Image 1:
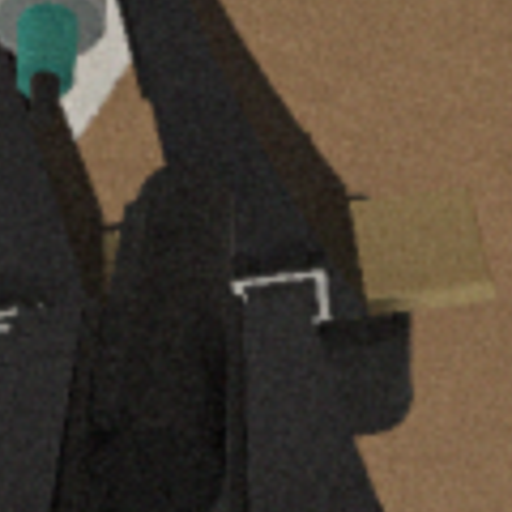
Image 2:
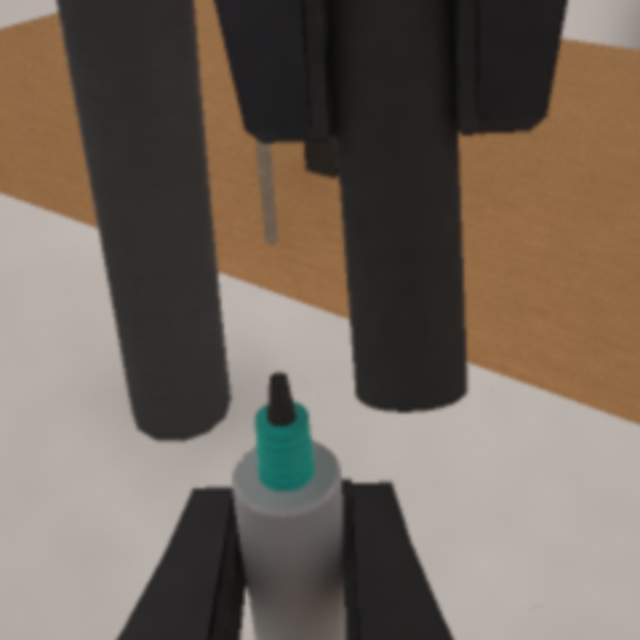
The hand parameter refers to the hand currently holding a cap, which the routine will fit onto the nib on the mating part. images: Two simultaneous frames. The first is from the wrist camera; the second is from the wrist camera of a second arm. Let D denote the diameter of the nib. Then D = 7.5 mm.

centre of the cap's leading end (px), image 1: (186, 202)
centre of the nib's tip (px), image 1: (43, 121)
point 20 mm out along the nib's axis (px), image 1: (34, 274)
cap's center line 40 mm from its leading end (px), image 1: (158, 471)
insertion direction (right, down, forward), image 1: [-0.09, -0.72, 0.69]
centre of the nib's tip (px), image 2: (278, 377)
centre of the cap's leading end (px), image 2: (411, 393)
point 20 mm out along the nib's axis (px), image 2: (265, 224)
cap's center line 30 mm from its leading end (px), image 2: (394, 85)
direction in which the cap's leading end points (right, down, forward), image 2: [0.07, 0.97, 0.22]
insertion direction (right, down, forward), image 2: [0.02, 0.83, 0.55]
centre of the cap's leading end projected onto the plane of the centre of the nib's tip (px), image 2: (409, 436)
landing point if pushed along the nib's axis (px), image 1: (183, 162)

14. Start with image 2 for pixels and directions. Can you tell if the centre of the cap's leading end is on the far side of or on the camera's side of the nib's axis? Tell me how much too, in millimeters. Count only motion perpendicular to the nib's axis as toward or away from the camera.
camera's side, 10.7 mm

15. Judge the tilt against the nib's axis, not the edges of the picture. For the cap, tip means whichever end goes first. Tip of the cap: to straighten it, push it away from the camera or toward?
Away

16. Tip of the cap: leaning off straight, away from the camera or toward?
Toward

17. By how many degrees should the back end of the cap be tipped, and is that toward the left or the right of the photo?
3°, toward the right.

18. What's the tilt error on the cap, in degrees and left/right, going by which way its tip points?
3° right

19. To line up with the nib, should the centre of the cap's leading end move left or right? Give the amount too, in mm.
left, 14.5 mm

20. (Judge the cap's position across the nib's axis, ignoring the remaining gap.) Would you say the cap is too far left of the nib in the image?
No

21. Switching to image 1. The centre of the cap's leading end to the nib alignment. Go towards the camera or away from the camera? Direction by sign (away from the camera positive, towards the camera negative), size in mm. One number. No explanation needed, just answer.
-7.9

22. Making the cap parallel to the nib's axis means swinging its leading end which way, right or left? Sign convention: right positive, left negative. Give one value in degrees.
-7

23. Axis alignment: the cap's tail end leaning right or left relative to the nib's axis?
left
